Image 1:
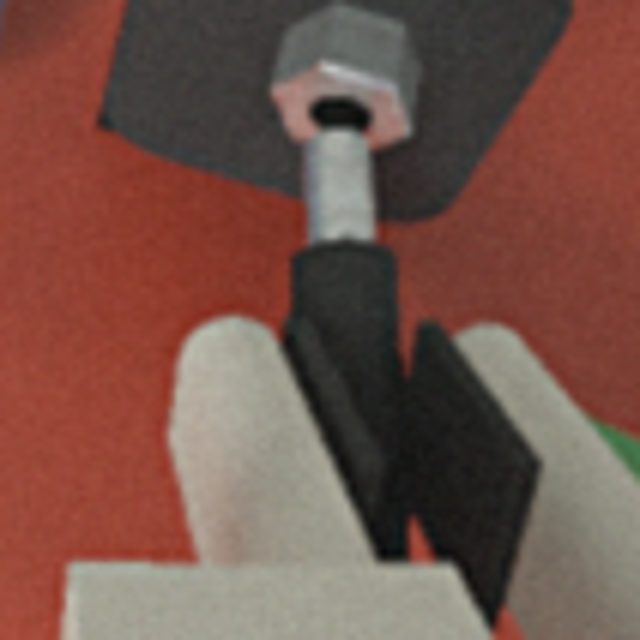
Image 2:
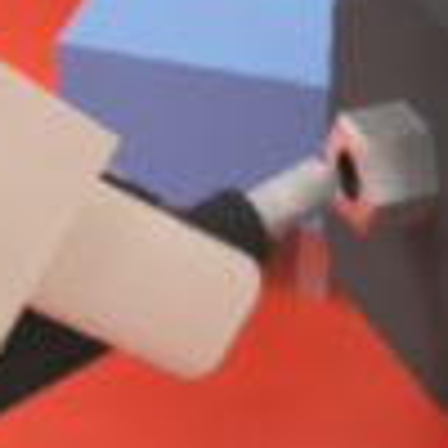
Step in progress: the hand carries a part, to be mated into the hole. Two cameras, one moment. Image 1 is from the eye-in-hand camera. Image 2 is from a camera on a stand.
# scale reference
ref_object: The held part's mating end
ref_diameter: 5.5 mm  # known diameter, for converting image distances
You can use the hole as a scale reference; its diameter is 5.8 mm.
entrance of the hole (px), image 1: (340, 115)
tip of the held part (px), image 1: (335, 137)
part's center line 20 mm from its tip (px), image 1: (347, 365)
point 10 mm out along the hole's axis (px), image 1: (320, 210)
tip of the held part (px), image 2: (326, 179)
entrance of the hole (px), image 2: (348, 175)
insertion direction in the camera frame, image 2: [0.93, -0.23, 0.28]
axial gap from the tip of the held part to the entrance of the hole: 2.4 mm
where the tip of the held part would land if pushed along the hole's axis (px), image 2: (348, 174)
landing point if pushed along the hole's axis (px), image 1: (340, 115)

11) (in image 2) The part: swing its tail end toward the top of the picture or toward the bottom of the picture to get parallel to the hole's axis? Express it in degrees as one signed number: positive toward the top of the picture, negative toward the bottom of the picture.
+15

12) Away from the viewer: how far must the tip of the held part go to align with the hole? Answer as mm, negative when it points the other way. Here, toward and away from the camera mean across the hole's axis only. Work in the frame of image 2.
0.0

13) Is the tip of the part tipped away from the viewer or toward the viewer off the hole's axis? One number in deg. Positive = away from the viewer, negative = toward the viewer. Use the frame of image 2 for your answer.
+8

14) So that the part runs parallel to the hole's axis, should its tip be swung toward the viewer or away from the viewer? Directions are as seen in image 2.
toward

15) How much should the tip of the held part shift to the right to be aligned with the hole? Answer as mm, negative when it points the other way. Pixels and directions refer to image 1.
0.0

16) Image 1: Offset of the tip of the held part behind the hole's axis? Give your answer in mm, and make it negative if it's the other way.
0.0
